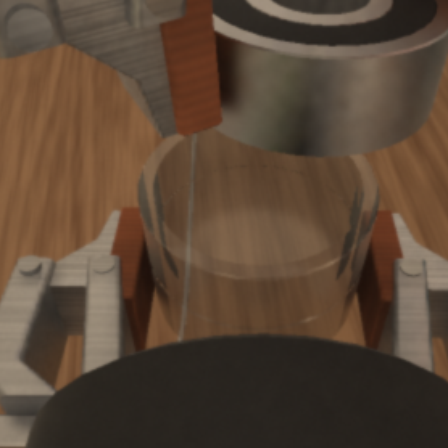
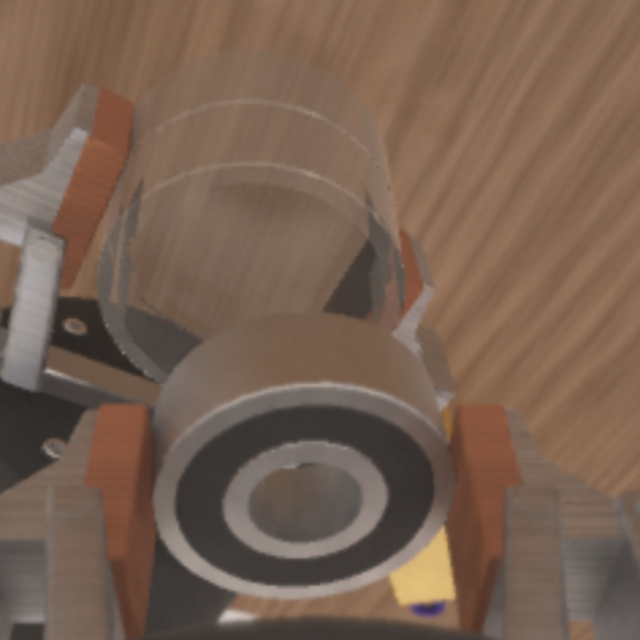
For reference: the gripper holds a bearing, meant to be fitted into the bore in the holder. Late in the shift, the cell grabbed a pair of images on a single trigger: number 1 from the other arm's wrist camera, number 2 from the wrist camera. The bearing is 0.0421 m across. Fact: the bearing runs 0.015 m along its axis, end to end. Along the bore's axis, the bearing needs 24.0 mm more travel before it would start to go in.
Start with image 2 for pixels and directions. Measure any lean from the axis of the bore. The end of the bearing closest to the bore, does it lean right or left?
It leans left.
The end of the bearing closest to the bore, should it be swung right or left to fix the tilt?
It should be swung right.
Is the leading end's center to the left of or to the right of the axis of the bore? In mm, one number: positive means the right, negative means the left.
+7
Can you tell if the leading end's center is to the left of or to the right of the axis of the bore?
Right
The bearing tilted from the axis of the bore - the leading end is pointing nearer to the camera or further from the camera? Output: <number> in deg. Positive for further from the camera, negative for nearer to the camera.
+5
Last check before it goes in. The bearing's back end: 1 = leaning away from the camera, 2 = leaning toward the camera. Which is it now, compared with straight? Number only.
2
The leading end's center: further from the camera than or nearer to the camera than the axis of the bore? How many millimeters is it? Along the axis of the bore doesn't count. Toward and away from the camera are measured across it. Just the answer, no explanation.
Further, 4 mm
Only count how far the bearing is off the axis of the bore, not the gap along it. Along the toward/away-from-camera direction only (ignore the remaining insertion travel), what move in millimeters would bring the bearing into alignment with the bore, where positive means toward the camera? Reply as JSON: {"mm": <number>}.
{"mm": 4}
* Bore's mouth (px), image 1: [258, 182]
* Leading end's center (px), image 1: [308, 84]
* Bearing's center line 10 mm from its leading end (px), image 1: [314, 27]
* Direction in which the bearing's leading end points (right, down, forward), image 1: [-0.03, 0.70, 0.72]
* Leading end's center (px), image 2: [295, 429]
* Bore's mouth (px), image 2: [251, 301]
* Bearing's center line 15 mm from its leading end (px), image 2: [305, 503]
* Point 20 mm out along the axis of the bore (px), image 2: [251, 389]
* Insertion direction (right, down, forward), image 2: [-0.02, -0.77, 0.64]
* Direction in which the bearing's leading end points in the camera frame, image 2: [-0.08, -0.71, 0.70]
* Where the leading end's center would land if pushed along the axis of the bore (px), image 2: [292, 322]
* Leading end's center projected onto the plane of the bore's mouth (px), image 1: [297, 186]
